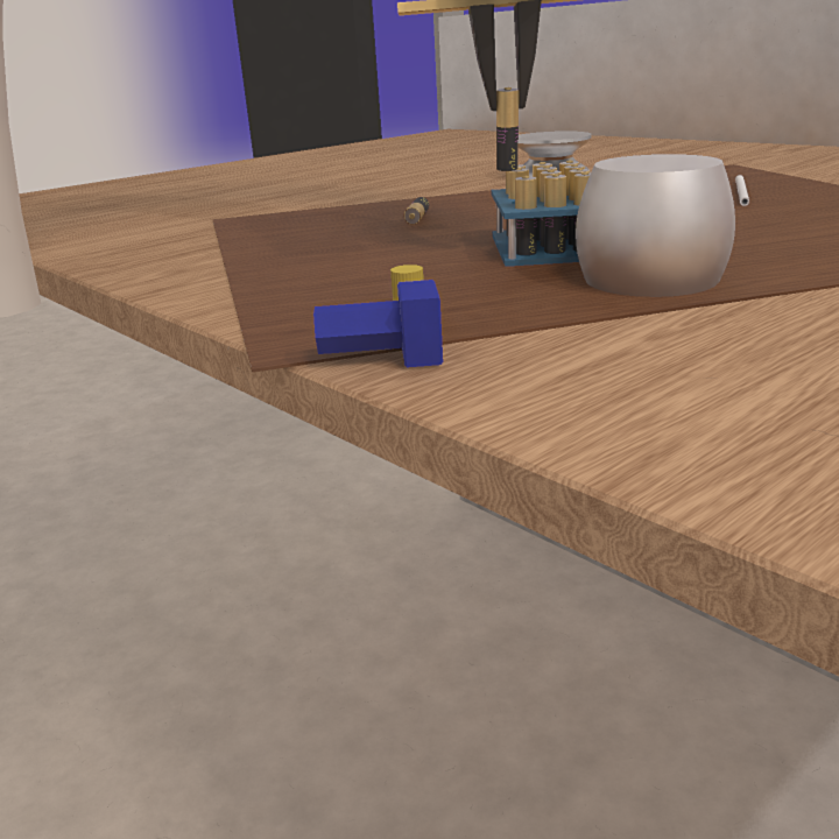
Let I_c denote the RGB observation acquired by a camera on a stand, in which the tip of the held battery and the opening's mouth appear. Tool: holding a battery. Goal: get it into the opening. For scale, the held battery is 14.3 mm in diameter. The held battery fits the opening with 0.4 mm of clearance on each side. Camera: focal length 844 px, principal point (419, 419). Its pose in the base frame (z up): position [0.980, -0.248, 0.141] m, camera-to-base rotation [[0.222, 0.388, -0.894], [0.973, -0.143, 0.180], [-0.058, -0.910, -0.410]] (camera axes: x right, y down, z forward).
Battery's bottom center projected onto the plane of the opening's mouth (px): (507, 205)
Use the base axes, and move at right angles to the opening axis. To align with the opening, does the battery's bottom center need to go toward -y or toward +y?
+y
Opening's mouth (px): (522, 202)
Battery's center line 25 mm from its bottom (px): (507, 130)
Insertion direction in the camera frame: [0.06, 0.91, 0.41]
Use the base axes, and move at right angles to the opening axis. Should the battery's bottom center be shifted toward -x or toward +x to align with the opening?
-x
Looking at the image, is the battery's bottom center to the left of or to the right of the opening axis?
Left
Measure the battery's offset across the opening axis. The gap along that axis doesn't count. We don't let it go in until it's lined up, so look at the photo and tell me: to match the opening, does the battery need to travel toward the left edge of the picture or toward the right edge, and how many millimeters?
Toward the right edge, 10.0 mm
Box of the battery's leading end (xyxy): [496, 166, 517, 171]
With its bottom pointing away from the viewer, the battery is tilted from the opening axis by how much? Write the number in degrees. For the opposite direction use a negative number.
4.3
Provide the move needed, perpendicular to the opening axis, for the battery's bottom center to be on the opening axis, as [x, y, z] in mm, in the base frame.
[-4.9, 12.2, 0.0]
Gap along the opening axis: 23.6 mm
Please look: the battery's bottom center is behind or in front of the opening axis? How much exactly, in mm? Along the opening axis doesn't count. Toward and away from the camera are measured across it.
Can't tell exactly from this view: probably between 21.0 mm in front and 2.0 mm in front. I'd look again from closer, or from another side.
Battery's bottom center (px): (507, 169)
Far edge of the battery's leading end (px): (507, 166)
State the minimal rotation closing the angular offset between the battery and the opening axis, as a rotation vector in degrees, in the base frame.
[0, -5, 0]
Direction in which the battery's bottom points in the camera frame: [0.04, 0.88, 0.48]
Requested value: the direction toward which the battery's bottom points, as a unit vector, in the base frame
[-0.08, 0.00, -1.00]
